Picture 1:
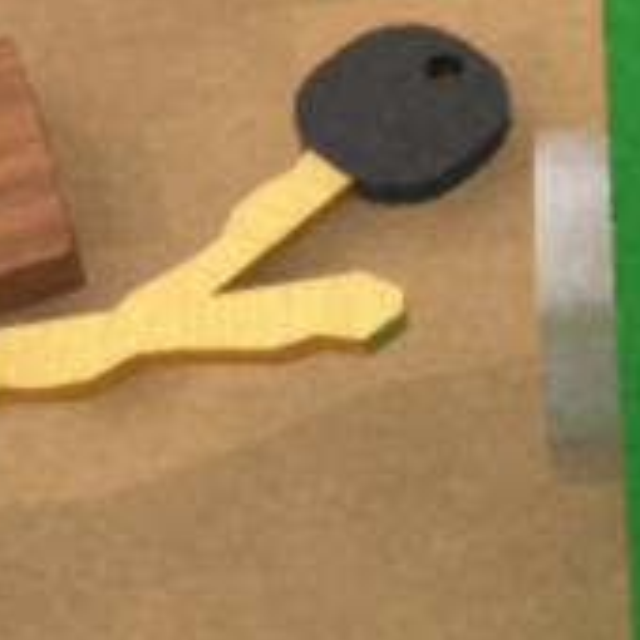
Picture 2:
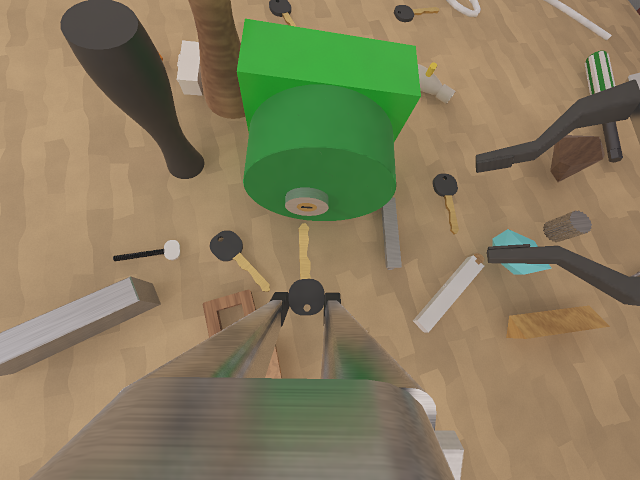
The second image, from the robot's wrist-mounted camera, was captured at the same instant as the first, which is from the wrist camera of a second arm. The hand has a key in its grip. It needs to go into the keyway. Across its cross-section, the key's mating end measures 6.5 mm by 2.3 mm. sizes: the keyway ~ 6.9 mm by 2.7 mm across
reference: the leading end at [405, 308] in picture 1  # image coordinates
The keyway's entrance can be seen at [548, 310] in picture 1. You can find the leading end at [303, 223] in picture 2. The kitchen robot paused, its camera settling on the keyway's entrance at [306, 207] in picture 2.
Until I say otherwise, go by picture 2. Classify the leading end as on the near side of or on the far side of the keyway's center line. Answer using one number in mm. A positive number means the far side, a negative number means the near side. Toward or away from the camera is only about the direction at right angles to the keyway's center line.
1
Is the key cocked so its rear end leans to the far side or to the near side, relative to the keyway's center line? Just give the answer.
Far side
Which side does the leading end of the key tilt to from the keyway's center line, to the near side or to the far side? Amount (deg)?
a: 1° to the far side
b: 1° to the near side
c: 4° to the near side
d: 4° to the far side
c
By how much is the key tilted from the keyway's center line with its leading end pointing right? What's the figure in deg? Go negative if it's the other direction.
-5
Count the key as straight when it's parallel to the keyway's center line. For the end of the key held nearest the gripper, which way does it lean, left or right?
right
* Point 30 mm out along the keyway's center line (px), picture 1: [145, 329]
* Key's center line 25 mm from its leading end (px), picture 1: [76, 360]
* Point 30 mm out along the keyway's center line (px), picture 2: [304, 254]
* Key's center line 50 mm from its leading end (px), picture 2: [307, 308]
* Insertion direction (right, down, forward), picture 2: [0.02, -0.95, 0.30]
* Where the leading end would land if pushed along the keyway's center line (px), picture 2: [304, 207]
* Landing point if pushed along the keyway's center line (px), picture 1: [548, 302]
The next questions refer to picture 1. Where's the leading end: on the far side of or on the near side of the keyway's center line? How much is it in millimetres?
Far side, 1 mm
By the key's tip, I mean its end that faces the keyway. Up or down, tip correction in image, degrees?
Down 6°
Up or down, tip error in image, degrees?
Up 6°
